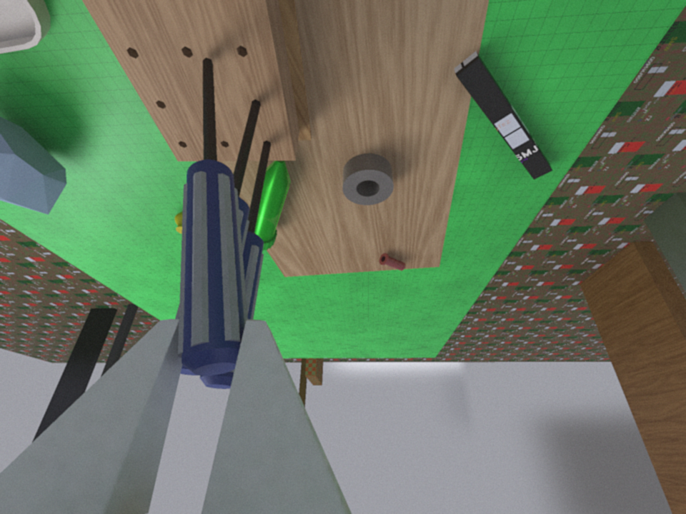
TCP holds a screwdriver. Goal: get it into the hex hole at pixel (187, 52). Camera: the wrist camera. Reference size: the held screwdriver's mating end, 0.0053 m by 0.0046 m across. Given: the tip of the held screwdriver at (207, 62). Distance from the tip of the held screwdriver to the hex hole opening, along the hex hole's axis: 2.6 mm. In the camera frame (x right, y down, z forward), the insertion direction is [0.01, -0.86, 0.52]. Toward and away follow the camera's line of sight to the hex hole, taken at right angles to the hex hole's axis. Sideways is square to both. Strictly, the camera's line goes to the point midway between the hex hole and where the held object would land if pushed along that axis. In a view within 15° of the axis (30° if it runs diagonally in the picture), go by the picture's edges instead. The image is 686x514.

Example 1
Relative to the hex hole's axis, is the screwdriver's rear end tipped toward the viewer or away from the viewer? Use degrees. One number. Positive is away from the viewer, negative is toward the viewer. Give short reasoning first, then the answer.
Tip at (207, 62)
50 mm back along its center line: (209, 120)
If it were straight, that would be at (182, 122)
The difference has a component of 13.1 px toward the viewer
At about 1.64 px/mm, that's 13.1 / 1.64 = 8.0 mm
Its rear end leans asin(8.0 / 50) = 9° that way, so its tip points away from the viewer
=> -9
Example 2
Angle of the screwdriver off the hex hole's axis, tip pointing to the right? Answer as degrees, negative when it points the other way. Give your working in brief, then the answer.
Tip at (207, 62)
50 mm back along its center line: (209, 120)
If it were straight, that would be at (182, 122)
The difference has a component of 22.6 px to the right
At about 2.56 px/mm, that's 22.6 / 2.56 = 8.8 mm
Its rear end leans asin(8.8 / 50) = 10° that way, so its tip points to the left
=> -10
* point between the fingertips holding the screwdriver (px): (217, 323)
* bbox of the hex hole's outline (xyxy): [181, 46, 192, 57]
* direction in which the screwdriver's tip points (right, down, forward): [-0.22, -0.83, 0.51]
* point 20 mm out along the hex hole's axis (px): (176, 73)
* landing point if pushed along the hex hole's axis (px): (208, 59)
